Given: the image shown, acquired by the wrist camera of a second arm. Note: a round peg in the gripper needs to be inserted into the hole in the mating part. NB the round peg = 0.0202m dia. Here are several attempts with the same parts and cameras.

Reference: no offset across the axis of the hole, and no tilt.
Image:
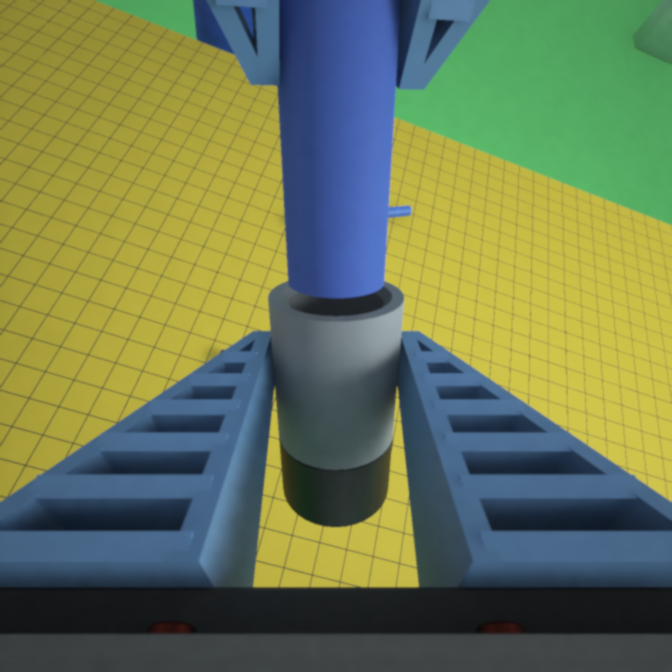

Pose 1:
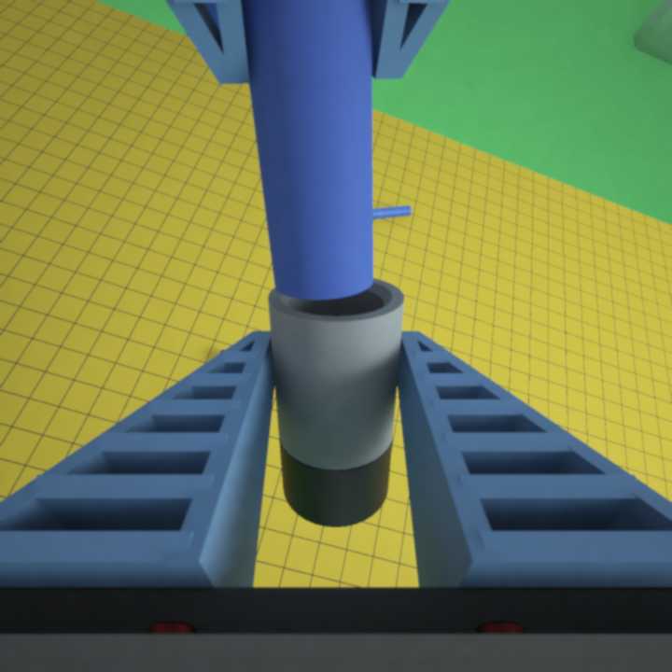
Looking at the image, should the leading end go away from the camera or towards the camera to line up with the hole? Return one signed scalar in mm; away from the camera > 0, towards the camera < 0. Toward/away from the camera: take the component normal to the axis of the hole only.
2.0

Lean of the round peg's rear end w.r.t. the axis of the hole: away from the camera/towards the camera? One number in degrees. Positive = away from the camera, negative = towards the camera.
-1

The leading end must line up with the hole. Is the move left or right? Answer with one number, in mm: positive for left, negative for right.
-2.5

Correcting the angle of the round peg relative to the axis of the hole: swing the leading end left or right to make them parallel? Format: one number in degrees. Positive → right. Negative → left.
-3
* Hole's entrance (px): (336, 294)
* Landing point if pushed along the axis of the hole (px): (324, 297)

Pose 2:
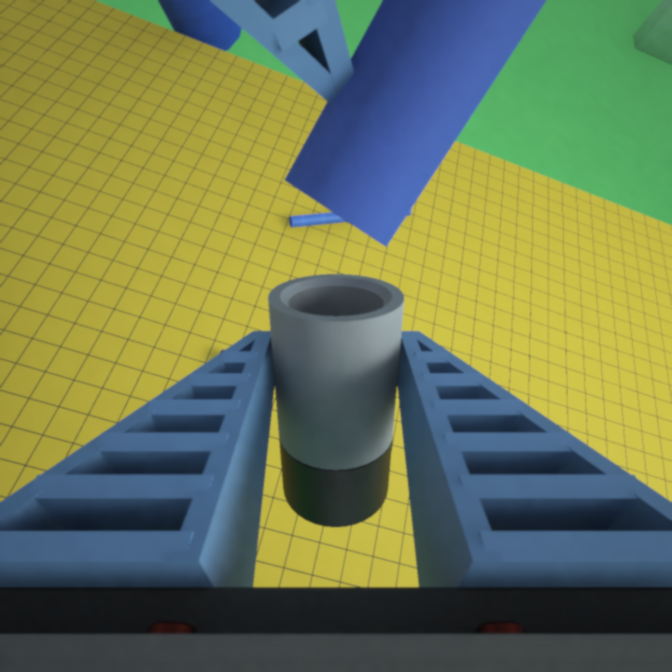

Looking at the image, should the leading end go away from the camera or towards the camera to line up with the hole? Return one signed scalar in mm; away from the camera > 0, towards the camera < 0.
10.6

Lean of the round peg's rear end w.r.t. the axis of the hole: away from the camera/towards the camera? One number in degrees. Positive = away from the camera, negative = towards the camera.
9

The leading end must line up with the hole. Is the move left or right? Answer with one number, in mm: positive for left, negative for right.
0.0

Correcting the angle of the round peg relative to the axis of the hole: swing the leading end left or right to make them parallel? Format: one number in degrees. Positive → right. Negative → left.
32
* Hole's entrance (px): (336, 294)
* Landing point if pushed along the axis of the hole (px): (336, 313)

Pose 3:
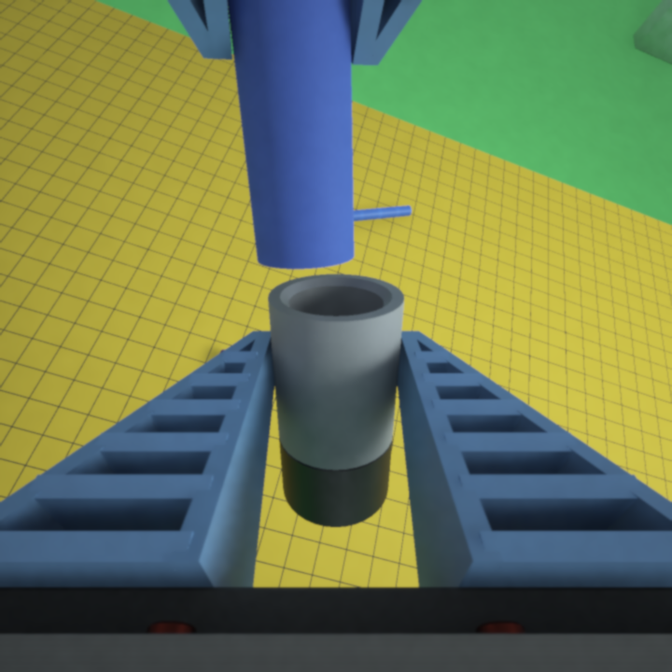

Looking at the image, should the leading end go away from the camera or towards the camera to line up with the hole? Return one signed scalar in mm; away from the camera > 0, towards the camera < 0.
-2.1

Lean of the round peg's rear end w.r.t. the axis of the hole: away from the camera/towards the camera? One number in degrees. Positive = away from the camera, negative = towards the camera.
2

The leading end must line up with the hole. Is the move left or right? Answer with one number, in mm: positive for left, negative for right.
-6.3

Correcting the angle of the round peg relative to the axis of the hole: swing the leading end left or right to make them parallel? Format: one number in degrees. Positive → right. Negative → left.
-2
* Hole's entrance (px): (336, 294)
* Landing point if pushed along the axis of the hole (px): (307, 291)

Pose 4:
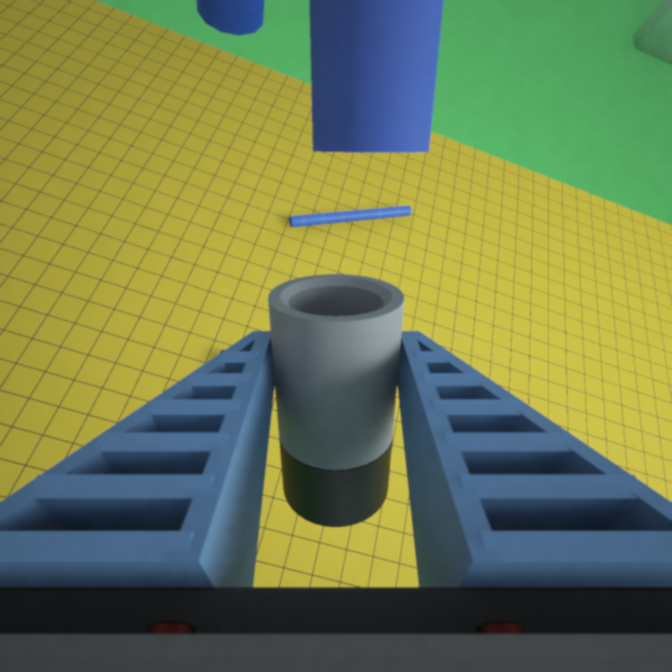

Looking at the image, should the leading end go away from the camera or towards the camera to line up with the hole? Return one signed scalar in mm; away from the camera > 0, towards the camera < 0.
3.1

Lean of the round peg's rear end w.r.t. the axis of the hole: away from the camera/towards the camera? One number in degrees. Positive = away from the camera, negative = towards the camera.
0

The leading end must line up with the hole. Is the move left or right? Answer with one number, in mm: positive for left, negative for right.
6.0

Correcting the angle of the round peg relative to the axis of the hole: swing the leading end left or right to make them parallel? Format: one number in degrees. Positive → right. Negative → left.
0
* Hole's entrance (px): (336, 294)
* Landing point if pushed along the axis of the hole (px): (364, 299)

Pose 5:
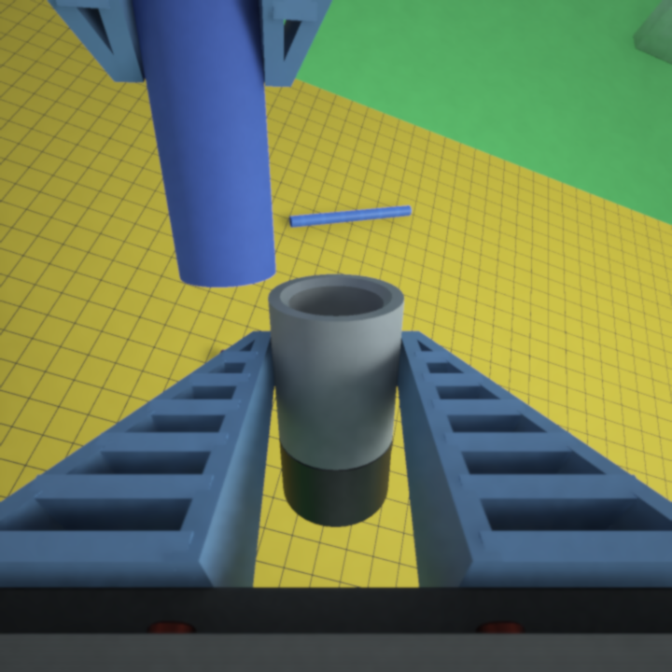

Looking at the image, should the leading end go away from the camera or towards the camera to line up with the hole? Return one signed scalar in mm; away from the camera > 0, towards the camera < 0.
-6.3

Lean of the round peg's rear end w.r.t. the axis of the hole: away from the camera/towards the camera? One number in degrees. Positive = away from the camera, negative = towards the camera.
1

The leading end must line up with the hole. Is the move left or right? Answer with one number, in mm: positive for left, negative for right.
-22.6

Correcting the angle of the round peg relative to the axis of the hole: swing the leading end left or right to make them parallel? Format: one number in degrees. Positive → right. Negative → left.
0
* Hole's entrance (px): (336, 294)
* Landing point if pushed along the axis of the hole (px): (231, 289)

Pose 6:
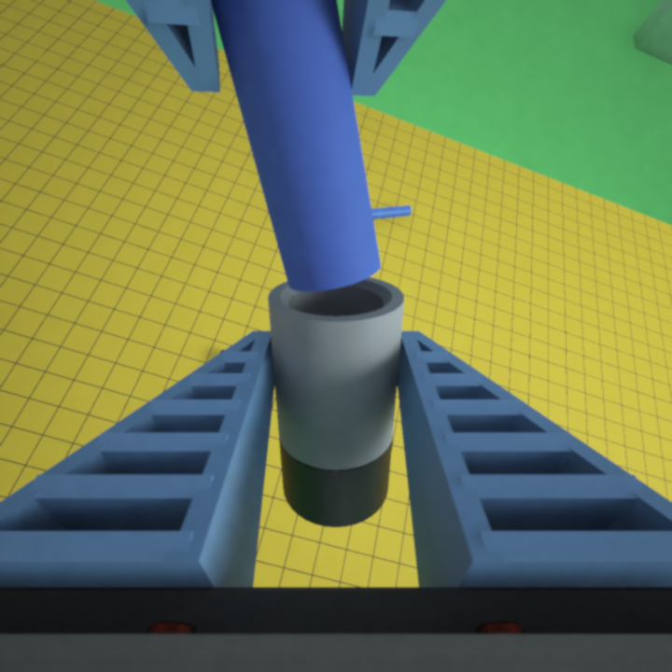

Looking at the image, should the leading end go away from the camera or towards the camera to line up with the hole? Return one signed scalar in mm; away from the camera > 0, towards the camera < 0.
-2.1

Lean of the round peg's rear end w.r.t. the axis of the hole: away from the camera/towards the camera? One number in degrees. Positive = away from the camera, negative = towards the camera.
1

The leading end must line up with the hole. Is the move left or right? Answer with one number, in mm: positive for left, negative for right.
-0.4

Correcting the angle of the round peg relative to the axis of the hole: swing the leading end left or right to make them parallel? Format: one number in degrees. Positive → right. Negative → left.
-12
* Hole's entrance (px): (336, 294)
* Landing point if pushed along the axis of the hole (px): (334, 290)

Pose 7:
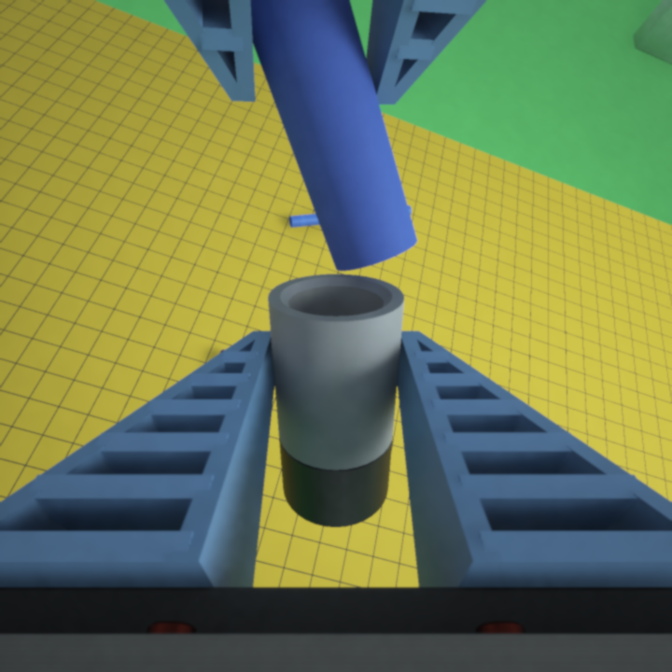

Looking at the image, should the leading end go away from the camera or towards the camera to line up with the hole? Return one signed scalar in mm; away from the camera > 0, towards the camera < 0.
-13.5

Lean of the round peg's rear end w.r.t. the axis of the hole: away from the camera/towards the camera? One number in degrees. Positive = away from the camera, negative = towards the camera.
3

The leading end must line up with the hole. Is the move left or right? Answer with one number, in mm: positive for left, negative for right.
8.6

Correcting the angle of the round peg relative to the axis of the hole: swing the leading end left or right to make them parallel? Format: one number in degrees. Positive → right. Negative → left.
-20
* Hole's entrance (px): (336, 294)
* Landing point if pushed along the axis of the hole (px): (374, 275)
